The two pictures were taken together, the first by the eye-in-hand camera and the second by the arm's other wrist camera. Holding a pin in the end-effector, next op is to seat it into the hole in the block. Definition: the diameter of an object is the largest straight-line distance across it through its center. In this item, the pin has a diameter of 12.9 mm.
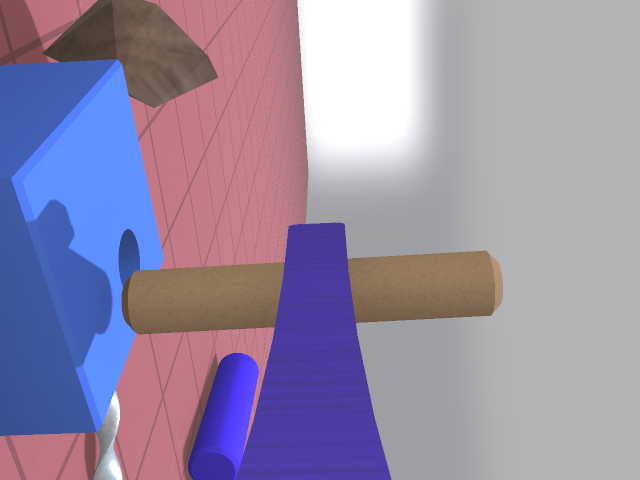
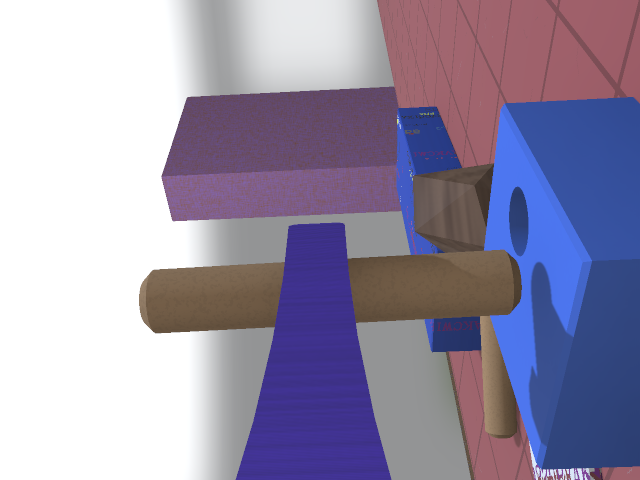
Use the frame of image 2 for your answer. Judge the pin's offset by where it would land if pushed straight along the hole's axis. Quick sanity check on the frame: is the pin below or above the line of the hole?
Below
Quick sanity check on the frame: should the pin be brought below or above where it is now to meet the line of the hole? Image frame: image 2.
Above
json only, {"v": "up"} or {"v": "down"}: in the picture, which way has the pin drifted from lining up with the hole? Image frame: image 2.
{"v": "down"}
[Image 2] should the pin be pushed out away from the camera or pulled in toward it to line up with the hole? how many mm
pushed out away from the camera, 13.0 mm
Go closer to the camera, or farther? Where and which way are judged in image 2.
Farther.
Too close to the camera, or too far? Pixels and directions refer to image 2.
Too close.
